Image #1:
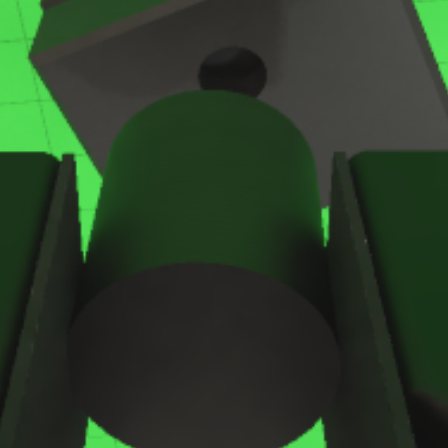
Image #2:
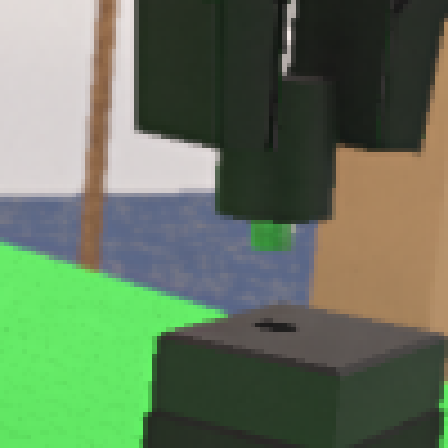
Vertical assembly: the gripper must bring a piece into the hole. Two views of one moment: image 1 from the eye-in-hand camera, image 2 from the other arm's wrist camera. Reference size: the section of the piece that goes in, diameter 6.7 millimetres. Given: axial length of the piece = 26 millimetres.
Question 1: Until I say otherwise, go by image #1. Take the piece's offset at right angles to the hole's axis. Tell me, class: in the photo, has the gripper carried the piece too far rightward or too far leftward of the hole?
It has carried it too far leftward.
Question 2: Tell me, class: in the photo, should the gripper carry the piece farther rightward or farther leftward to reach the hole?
It should carry it farther rightward.
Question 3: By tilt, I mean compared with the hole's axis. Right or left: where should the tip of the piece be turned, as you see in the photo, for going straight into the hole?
left
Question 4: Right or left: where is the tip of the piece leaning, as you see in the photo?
right
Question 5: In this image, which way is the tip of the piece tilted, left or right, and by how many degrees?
Right, 2 degrees
